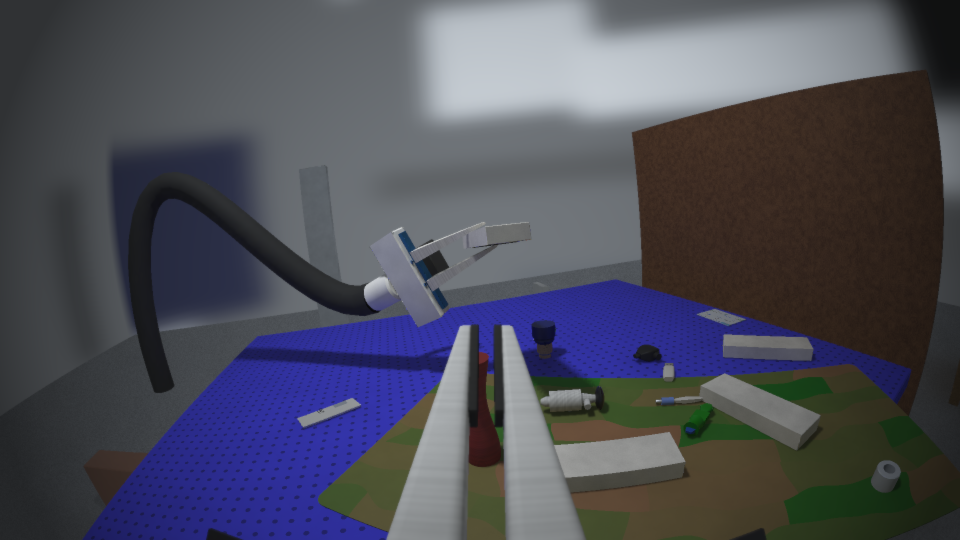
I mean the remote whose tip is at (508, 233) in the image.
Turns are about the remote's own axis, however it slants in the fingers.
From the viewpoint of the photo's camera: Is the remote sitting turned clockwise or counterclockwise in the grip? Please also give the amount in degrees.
23 degrees clockwise
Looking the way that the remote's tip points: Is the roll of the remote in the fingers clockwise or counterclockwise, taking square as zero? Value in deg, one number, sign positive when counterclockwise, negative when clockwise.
23
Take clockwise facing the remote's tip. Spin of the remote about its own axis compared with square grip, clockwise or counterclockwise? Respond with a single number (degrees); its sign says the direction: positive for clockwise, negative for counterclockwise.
23
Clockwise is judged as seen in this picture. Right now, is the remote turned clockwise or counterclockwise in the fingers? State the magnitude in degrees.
23 degrees clockwise
